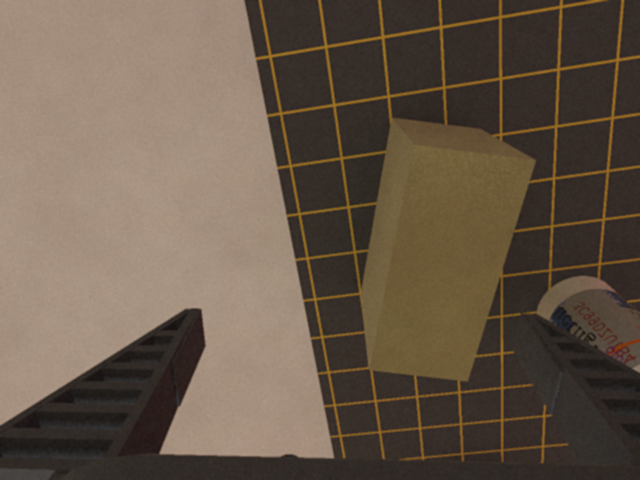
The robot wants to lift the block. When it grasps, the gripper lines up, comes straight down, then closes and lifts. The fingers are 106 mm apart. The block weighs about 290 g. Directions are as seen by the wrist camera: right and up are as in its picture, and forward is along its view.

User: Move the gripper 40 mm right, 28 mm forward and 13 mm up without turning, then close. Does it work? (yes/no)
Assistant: no

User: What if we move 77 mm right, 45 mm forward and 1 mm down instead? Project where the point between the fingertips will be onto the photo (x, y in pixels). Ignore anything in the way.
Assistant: (525, 311)

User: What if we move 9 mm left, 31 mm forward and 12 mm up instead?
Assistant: (330, 286)

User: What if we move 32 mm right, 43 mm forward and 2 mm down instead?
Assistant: (423, 314)

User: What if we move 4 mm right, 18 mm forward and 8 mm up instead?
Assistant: (364, 299)

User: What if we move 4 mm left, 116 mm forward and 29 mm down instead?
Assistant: (335, 339)

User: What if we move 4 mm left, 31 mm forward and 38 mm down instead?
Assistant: (342, 408)

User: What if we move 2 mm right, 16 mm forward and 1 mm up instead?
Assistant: (359, 318)

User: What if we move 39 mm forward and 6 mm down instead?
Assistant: (351, 327)
